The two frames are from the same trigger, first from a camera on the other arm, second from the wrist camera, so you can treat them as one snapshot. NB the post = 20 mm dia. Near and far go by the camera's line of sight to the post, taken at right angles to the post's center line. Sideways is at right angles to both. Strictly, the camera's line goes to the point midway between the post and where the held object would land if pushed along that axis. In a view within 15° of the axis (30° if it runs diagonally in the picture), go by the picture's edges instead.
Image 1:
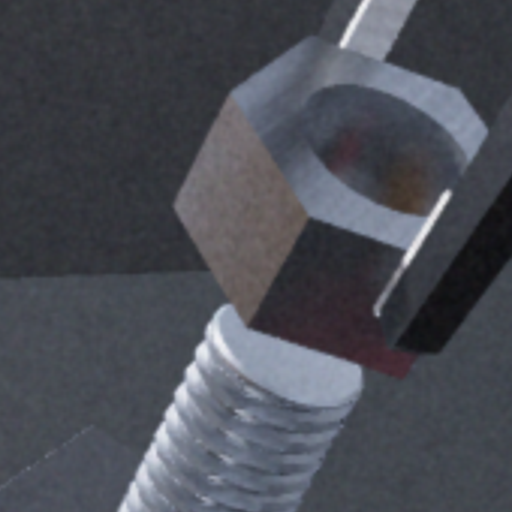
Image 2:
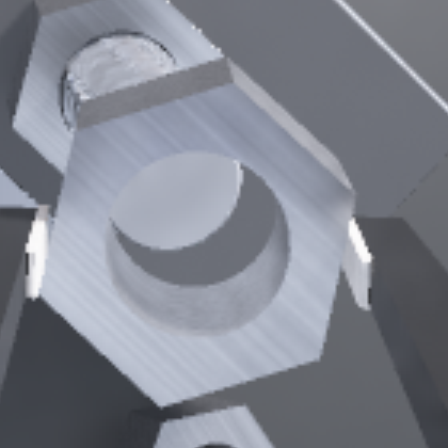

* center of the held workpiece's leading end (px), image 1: (324, 259)
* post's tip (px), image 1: (289, 349)
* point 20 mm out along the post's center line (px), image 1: (362, 210)
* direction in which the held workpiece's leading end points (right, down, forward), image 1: [-0.39, 0.65, 0.66]
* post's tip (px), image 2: (170, 181)
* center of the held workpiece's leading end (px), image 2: (193, 202)
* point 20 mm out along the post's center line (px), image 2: (198, 232)
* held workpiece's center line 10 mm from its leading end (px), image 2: (195, 226)
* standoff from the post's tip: 12.4 mm
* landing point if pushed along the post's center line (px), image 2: (175, 173)
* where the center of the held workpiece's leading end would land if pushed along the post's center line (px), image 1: (280, 343)
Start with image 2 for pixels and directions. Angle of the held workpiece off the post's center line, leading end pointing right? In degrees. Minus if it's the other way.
7
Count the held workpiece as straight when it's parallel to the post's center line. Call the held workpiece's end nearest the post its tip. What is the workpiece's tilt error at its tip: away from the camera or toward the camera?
The tip is off by 7° away from the camera.
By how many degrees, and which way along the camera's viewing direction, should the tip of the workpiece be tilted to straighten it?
7° toward the camera
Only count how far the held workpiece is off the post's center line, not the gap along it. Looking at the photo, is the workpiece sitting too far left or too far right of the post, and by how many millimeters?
Too far right, 1.1 mm
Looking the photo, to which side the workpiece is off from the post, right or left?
Right
